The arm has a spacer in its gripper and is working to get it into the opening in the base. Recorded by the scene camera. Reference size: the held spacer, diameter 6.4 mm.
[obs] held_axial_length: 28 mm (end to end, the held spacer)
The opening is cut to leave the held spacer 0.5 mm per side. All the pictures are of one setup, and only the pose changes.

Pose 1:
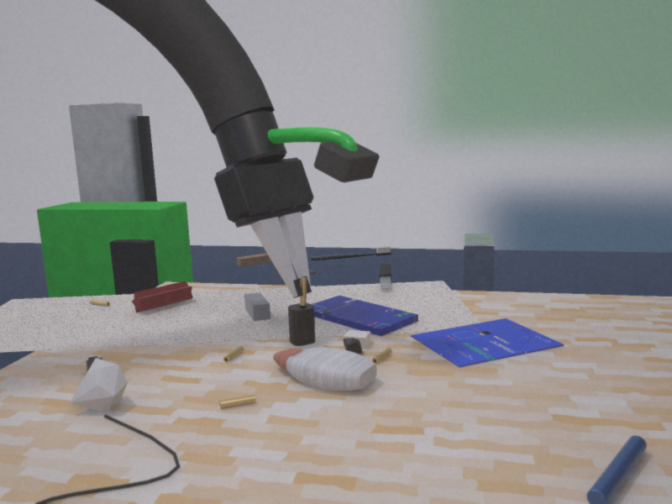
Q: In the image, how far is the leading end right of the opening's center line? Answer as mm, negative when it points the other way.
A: 0.0

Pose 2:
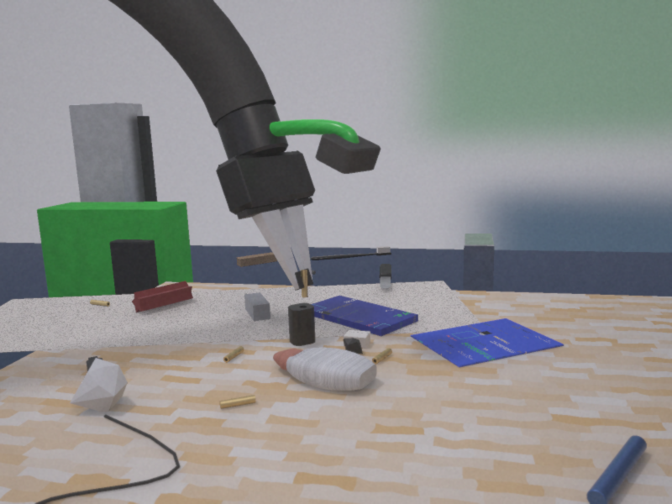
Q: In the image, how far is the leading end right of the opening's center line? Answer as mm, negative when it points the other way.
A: 2.2

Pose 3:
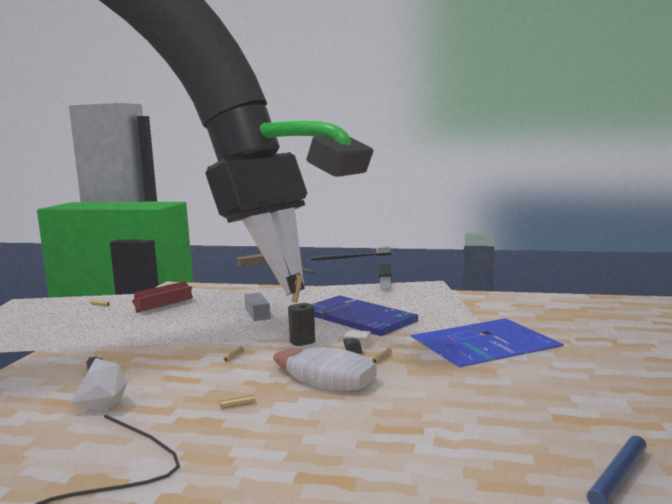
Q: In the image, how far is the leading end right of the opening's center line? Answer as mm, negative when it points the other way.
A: -8.6

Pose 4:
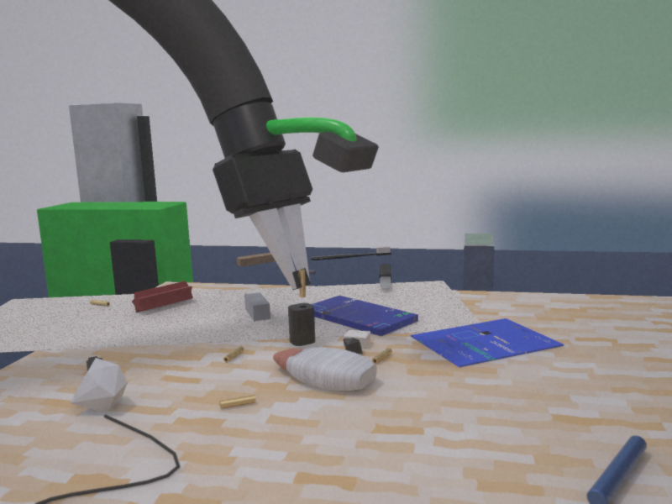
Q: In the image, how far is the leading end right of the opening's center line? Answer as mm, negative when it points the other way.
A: 0.0

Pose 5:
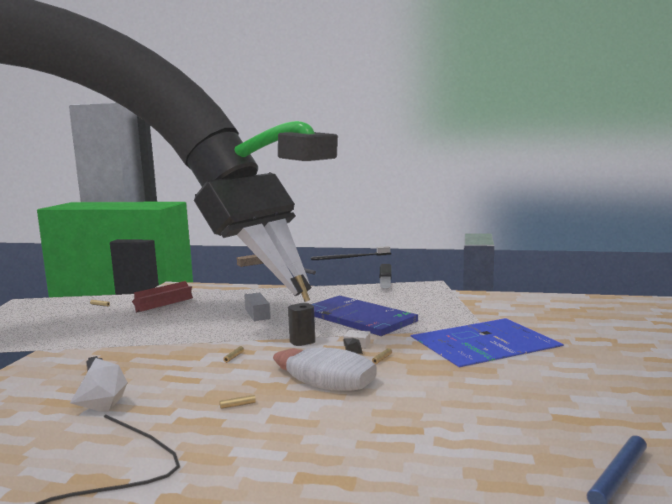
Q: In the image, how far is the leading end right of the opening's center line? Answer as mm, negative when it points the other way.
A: 4.5

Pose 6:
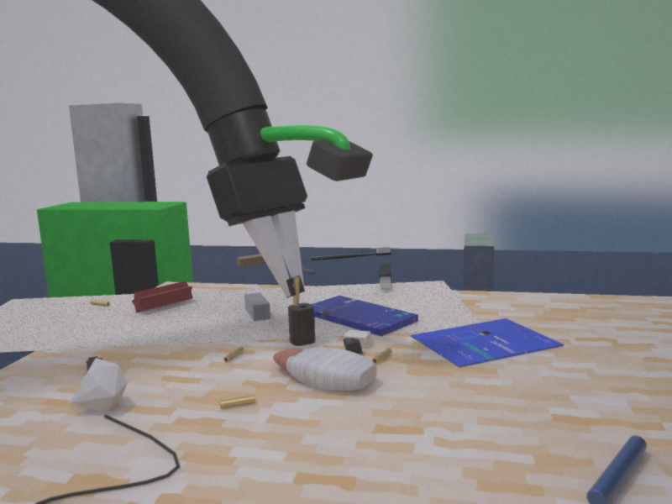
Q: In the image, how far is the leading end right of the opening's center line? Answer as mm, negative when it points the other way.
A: -7.1

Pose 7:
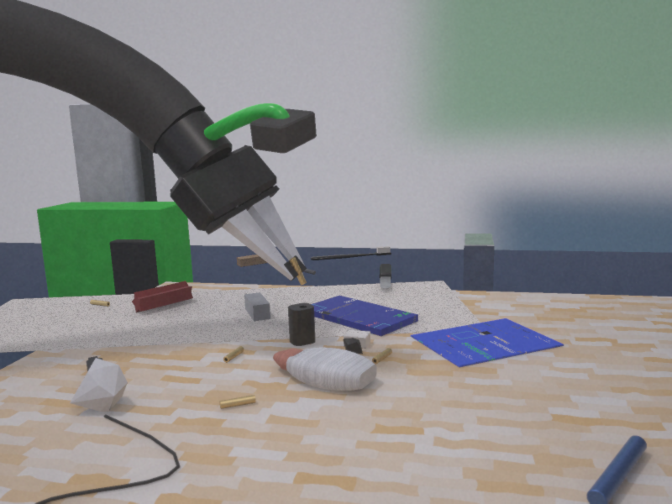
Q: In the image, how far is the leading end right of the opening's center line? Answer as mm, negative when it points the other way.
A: 1.3

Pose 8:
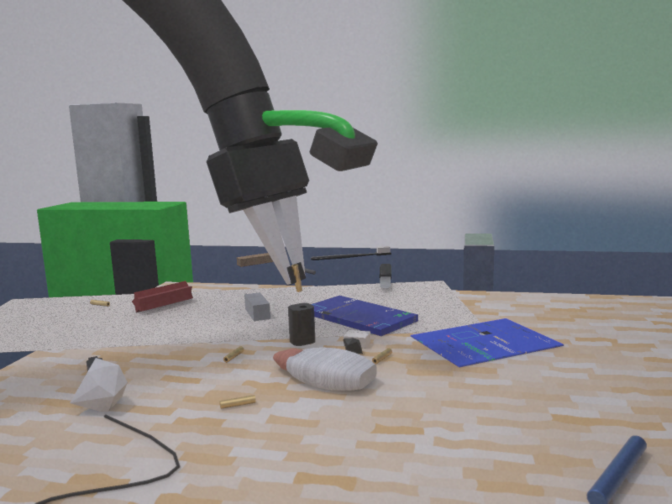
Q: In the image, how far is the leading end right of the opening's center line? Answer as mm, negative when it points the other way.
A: -3.0
